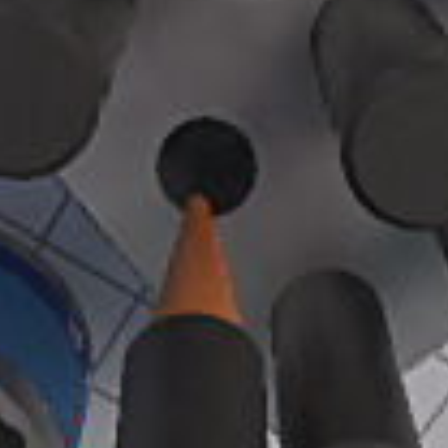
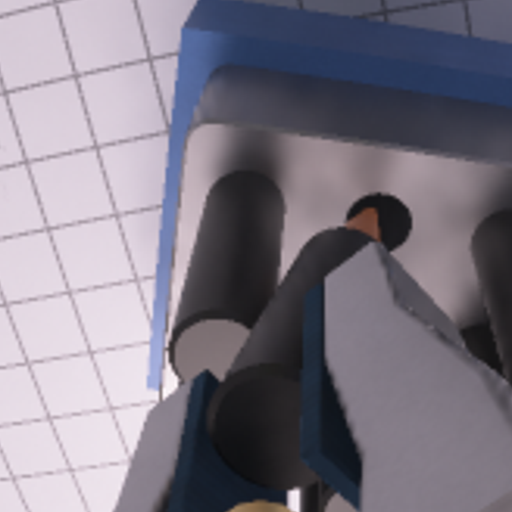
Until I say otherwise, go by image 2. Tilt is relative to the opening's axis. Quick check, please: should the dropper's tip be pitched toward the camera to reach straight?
Yes

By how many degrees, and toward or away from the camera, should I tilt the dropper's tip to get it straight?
10 degrees, toward the camera.

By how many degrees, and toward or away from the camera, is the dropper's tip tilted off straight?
10 degrees, away from the camera.

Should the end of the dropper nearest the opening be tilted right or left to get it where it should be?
left

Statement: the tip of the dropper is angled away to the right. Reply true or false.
true

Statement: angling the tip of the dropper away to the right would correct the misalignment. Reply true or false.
false

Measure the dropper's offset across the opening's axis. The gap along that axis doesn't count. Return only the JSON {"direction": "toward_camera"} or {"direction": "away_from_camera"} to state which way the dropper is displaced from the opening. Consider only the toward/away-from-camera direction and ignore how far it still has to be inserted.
{"direction": "toward_camera"}

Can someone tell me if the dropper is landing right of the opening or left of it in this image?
It's landing left of it.

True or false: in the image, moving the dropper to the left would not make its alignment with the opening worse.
False
